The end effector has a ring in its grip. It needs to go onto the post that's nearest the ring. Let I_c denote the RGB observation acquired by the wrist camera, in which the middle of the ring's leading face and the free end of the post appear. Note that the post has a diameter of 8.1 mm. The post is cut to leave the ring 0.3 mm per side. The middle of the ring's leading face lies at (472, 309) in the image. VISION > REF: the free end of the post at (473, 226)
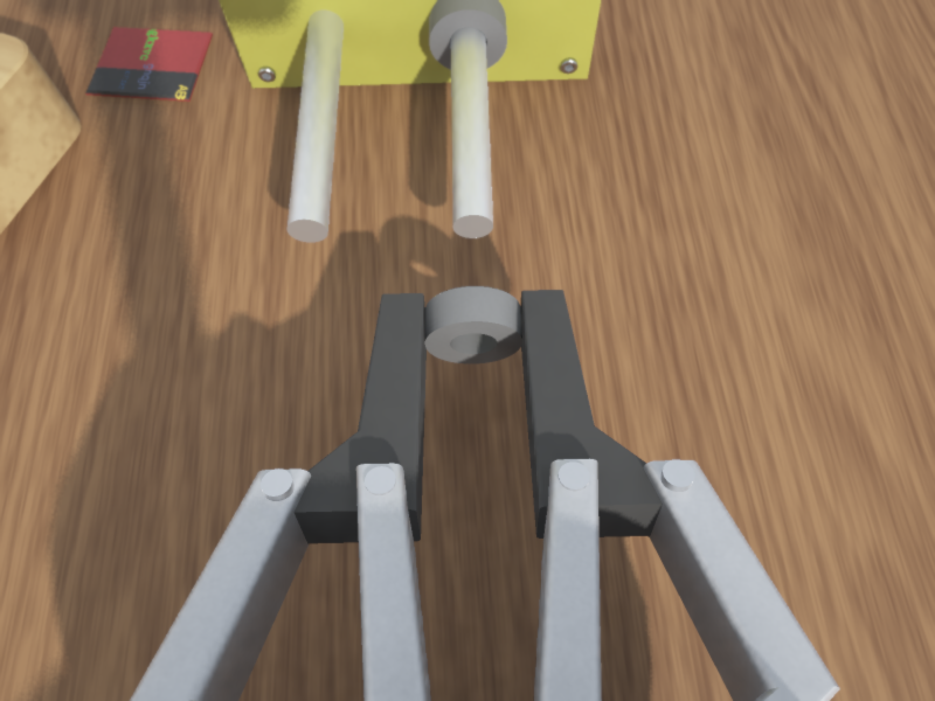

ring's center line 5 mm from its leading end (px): (473, 333)
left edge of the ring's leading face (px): (425, 310)
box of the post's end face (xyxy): [453, 214, 493, 238]
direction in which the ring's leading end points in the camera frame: [-0.02, -0.90, 0.43]
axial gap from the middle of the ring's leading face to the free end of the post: 19 mm
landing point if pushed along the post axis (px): (470, 224)

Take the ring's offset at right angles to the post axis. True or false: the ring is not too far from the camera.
True
